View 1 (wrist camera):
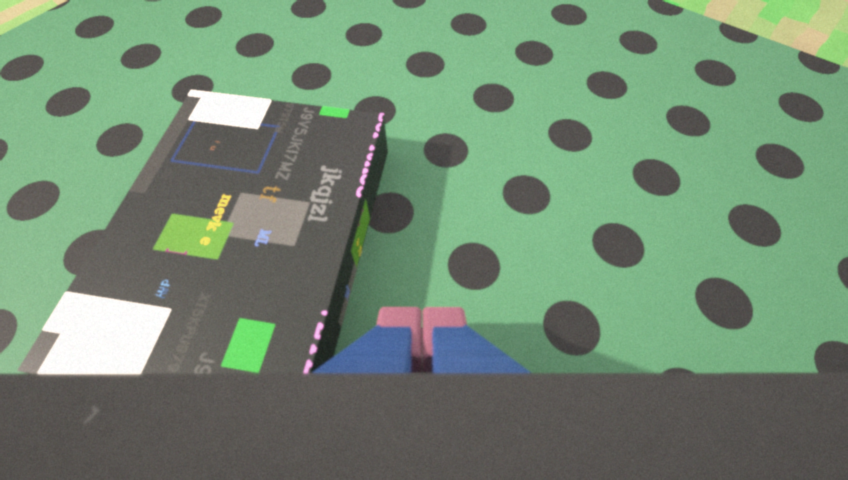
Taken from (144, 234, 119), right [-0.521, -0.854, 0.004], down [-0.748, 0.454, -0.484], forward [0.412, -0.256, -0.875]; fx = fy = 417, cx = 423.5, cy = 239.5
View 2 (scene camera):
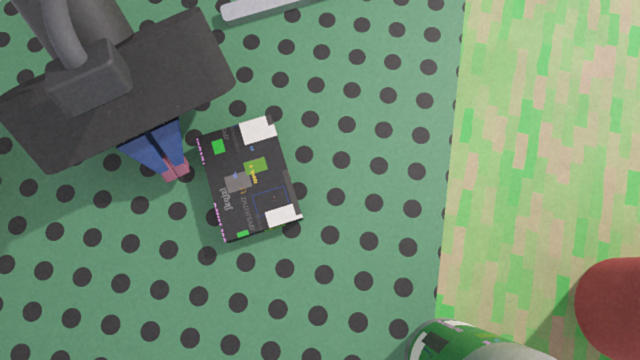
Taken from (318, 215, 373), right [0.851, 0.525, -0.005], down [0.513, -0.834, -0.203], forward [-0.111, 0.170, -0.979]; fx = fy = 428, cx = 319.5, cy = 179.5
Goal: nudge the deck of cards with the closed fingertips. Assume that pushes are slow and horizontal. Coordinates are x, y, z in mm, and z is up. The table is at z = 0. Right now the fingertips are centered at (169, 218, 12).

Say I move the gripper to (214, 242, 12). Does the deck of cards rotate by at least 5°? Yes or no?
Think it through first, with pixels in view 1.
The push goes from (422, 341) to (272, 250).
In view 1, it goes mostly left.
The center of mass is at (244, 236). Projected to the push's height, it's at (241, 232).
The push's line passes through the center of mass.
Pushing left, through the center of mass, slides it with almost no turn.
Answer: No
